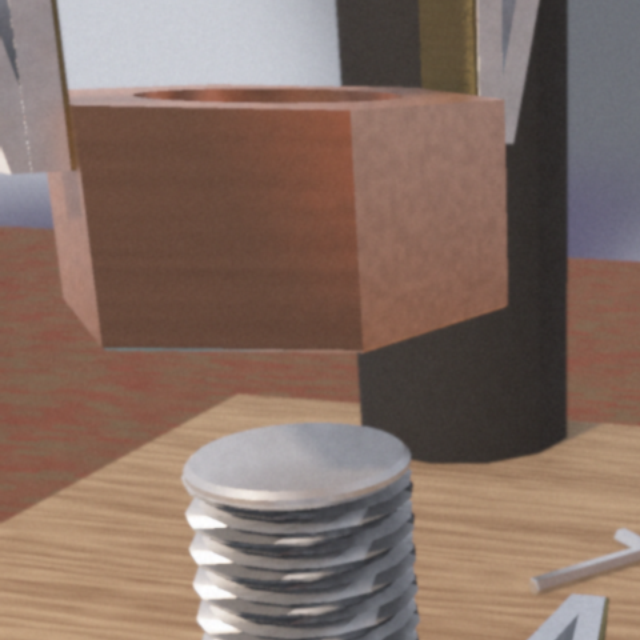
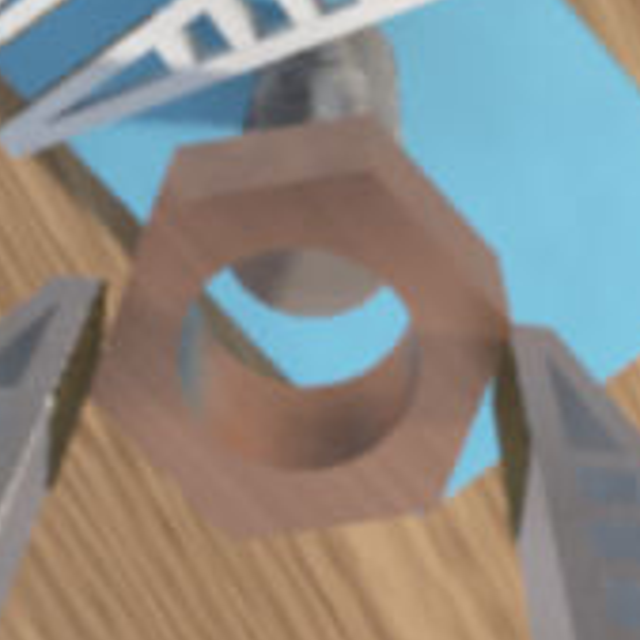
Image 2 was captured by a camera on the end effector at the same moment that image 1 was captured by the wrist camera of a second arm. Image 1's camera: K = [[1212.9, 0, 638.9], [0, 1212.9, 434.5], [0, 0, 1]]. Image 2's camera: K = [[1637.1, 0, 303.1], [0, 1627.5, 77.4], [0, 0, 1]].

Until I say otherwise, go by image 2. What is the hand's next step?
It's lined up and straight, so slide it straight on.

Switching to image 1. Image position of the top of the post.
(299, 454)

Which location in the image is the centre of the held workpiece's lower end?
(287, 304)

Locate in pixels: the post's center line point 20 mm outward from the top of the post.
(285, 265)

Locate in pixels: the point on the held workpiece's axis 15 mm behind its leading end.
(276, 152)

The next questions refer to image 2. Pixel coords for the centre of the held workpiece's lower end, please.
(305, 286)

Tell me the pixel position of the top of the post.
(311, 235)

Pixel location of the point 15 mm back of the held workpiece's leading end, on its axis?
(300, 340)

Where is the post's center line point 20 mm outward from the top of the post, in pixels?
(305, 297)

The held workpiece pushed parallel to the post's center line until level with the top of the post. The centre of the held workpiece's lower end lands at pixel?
(311, 236)

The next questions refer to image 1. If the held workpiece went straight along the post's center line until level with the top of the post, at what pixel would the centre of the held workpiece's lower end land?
(298, 453)

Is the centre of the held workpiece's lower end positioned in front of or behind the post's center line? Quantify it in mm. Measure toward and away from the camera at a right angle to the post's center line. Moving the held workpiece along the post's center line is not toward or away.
0.2 mm behind

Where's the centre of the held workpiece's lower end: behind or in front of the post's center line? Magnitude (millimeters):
0.2 mm behind
